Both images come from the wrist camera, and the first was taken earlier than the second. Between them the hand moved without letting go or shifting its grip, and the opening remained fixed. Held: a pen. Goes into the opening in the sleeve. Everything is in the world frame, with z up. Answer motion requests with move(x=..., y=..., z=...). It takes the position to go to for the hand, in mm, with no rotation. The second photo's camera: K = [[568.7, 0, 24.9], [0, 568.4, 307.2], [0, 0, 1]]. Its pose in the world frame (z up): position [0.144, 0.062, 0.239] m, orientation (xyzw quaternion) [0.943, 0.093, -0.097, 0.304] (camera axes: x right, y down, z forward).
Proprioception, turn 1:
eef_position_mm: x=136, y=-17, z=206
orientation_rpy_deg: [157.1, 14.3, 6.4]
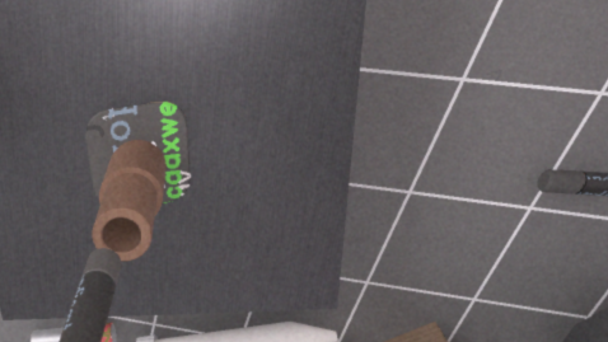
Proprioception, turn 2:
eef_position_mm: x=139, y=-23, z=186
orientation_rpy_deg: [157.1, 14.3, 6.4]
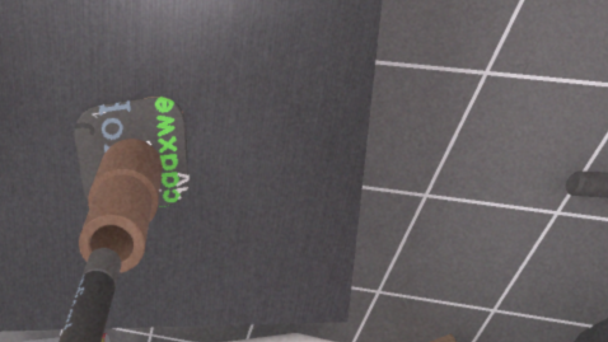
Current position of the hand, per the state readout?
x=139, y=-23, z=186

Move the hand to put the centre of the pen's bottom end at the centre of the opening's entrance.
move(x=140, y=-24, z=175)

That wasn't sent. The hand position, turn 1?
x=136, y=-17, z=206
